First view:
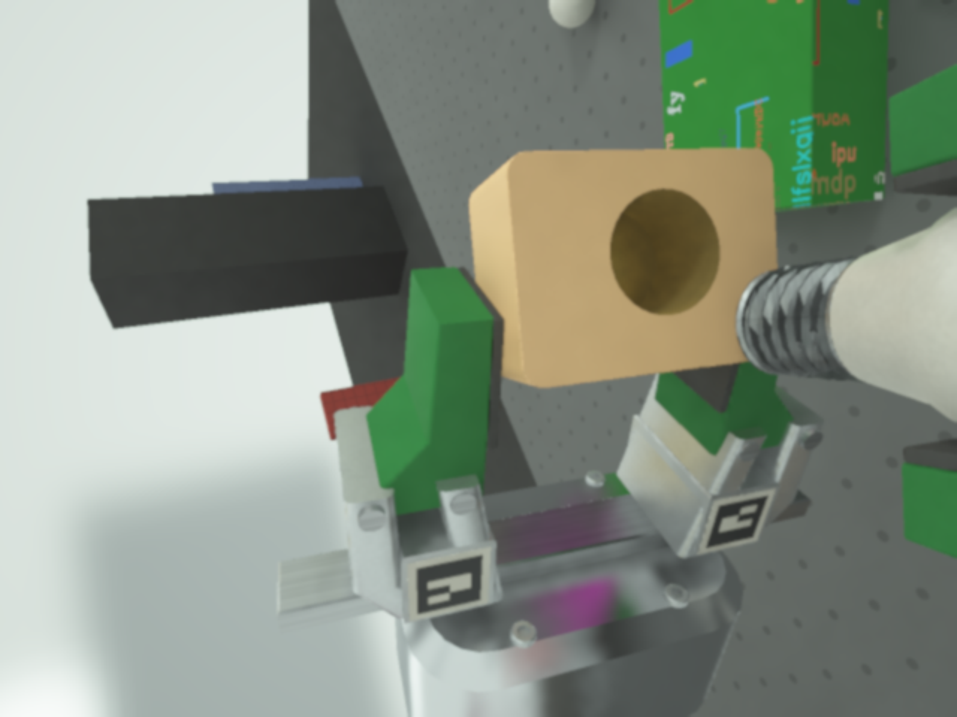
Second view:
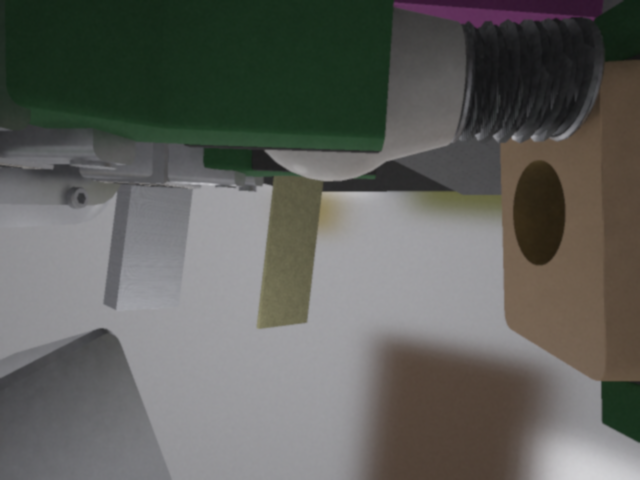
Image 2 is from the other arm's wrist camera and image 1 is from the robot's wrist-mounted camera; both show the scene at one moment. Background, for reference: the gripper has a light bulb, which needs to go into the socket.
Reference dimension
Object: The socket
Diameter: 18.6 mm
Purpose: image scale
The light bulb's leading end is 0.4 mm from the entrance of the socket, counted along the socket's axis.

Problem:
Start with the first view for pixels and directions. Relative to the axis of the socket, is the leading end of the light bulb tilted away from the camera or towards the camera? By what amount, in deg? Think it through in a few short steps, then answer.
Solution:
Leading end at x=775, y=322
20 mm back along its center line: x=904, y=317
If it were straight, that would be at x=901, y=321
The difference has a component of 3.8 px away from the camera
At about 6.25 px/mm, that's 3.8 / 6.25 = 0.6 mm
Its back end leans asin(0.6 / 20) = 2° that way, so its leading end points towards the camera
So: 2 deg towards

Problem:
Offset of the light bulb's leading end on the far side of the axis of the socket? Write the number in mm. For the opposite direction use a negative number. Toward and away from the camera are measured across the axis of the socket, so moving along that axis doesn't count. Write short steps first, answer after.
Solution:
The first view: leading end at x=775, y=322, socket at x=666, y=252
The second view: leading end at x=570, y=82, socket at x=535, y=213
Let g be the gap along the axis, d the offset away from the first view's camera, and s the offset downward in the first view
s ≈ 11.9 mm
In the first view it looks 14.2 mm out along the axis: 0.56 g + 0.82 d - 0.1 s = 14.2
In the second view it looks -4.5 mm out along the axis: 0.9 g + 0.01 d - 0.43 s = -4.5
Solving: g = 0.5 mm, d = 18.4 mm
So: 18.4

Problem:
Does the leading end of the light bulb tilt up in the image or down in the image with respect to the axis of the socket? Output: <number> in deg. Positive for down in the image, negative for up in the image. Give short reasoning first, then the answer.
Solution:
Leading end at x=775, y=322
20 mm back along its center line: x=904, y=317
If it were straight, that would be at x=901, y=321
The difference has a component of 3.8 px up in the image
At about 8.11 px/mm, that's 3.8 / 8.11 = 0.5 mm
Its back end leans asin(0.5 / 20) = 1° that way, so its leading end points down in the image
So: 1
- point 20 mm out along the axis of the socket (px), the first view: x=770, y=231
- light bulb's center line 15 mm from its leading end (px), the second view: x=463, y=86
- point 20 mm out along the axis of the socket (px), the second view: x=420, y=217
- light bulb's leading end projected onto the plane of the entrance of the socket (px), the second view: x=573, y=82
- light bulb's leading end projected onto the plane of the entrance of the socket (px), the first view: x=773, y=322

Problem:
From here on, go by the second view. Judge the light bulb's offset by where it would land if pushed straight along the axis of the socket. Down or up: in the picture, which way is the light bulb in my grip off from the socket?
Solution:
up

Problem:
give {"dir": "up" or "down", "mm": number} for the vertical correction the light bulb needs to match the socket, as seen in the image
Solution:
{"dir": "down", "mm": 20.2}
